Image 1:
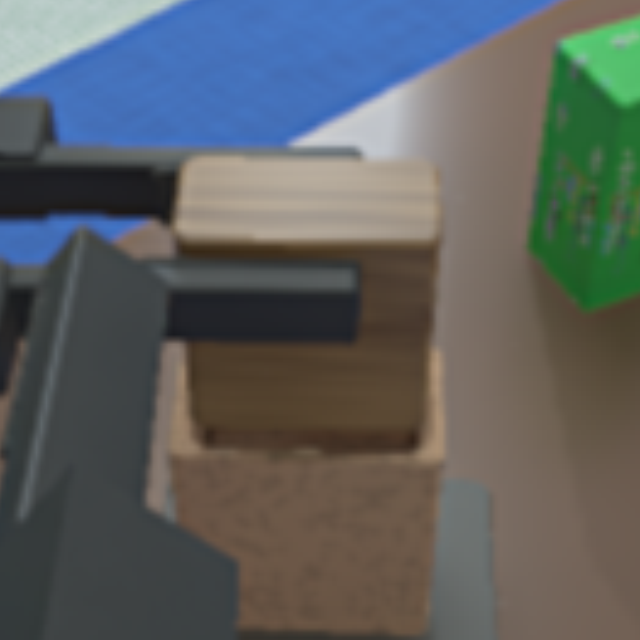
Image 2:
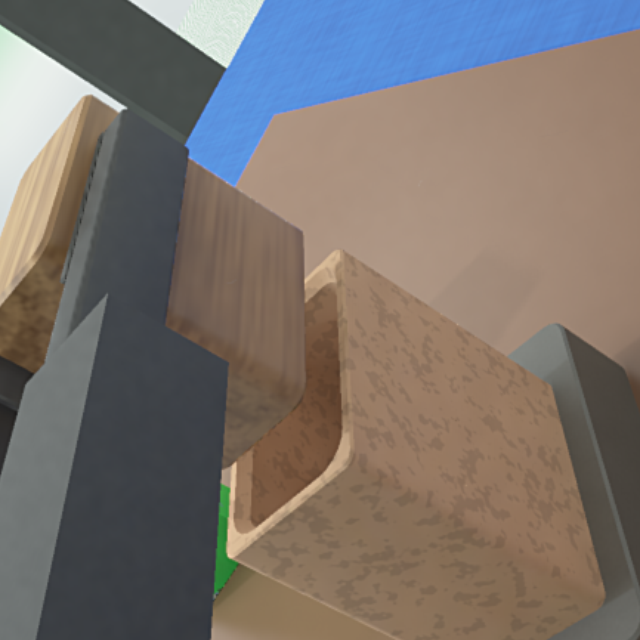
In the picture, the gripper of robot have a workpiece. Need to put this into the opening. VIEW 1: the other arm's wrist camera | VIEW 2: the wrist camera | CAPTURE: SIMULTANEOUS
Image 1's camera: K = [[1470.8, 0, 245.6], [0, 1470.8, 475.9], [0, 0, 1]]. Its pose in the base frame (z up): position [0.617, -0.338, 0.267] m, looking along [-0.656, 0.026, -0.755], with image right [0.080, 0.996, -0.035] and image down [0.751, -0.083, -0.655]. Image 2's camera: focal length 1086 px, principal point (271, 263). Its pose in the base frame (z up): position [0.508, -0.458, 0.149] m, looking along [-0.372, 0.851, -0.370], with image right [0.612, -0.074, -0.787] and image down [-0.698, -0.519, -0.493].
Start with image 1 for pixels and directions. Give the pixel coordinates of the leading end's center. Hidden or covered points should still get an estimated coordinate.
(308, 389)

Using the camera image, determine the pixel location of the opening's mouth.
(307, 400)

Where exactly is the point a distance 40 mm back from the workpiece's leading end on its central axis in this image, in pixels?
(307, 211)

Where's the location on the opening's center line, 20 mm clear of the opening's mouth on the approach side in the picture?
(307, 321)

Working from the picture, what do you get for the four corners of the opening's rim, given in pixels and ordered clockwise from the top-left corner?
(199, 355), (422, 360), (424, 449), (187, 442)

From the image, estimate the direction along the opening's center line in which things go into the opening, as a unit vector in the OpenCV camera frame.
[0.03, 0.66, 0.75]

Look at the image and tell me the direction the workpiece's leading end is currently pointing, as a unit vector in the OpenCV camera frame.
[0.03, 0.66, 0.75]

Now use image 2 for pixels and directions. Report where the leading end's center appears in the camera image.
(265, 344)

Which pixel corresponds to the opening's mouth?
(286, 391)

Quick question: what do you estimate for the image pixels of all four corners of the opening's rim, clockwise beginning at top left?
(249, 343), (328, 268), (334, 453), (239, 531)

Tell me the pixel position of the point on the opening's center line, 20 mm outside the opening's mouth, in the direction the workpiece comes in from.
(186, 334)

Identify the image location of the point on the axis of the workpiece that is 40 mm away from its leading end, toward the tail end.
(46, 215)

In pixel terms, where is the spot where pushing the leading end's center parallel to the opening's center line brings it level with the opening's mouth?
(309, 370)

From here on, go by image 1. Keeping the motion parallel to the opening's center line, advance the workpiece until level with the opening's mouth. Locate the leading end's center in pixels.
(308, 423)

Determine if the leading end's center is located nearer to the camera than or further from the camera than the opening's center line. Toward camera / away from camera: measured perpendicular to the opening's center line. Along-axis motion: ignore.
nearer

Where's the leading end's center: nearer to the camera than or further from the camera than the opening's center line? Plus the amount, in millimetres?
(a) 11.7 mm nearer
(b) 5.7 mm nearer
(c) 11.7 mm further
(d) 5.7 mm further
b

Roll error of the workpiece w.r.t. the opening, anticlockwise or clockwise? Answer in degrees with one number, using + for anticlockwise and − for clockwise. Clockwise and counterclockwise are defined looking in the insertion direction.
0

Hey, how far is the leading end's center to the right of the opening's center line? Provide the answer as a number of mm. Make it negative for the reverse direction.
0.1
